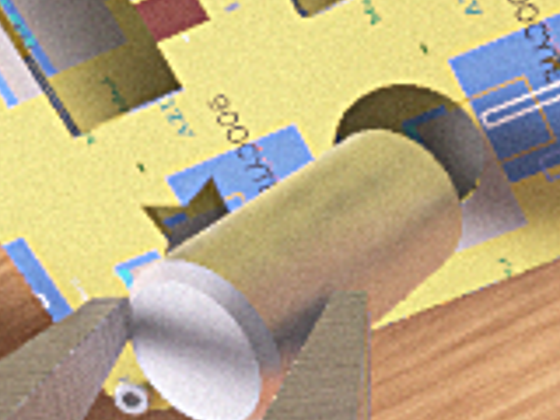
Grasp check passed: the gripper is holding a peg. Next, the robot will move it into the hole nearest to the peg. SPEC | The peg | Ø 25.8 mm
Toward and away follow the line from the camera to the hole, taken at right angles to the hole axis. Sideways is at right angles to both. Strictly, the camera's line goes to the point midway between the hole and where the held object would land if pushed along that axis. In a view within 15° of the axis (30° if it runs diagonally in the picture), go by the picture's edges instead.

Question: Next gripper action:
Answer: Swing the peg's rear end 21° right and 12° closer to the camera, pivoting on its leading end. Shift the peg 1.4 mm left and 2.7 mm closer to the camera. Then push it straight in.

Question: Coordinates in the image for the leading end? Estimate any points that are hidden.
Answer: [400, 198]

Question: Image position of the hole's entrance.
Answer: [408, 155]

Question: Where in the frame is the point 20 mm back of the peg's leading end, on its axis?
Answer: [327, 253]

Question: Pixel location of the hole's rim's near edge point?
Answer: [433, 89]

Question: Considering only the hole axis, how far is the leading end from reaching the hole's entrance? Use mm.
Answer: 11.0 mm

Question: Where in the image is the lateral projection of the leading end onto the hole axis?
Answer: [397, 181]

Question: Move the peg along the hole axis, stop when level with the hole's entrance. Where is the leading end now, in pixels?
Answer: [410, 171]
